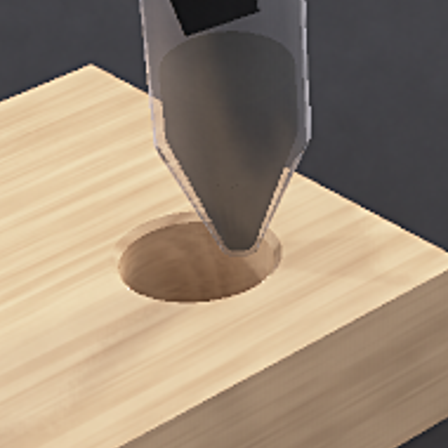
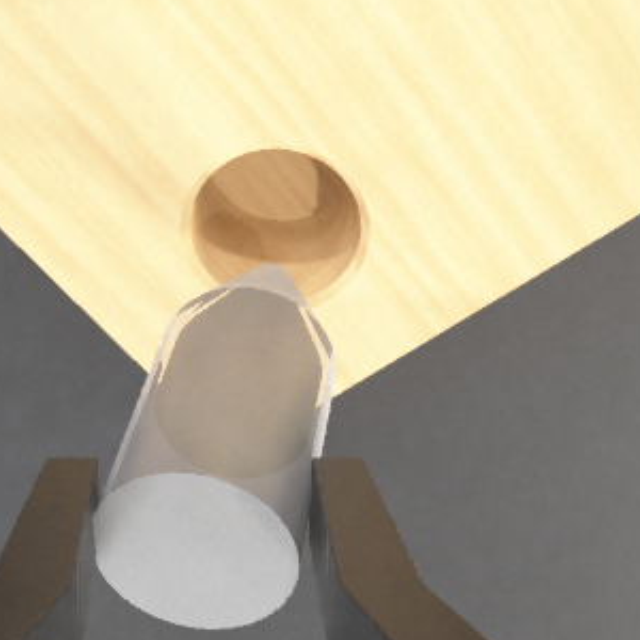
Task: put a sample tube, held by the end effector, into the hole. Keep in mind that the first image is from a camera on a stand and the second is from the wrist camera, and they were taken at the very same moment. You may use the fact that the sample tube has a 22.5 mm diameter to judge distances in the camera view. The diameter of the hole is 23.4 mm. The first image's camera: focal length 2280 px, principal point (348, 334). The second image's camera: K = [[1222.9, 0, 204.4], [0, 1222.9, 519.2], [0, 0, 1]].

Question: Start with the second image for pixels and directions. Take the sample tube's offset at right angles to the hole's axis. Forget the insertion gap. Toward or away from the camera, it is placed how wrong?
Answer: Too far away from the camera
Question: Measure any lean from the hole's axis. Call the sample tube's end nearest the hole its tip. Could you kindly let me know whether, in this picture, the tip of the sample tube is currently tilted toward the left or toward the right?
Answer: The tip is tilted toward the right.
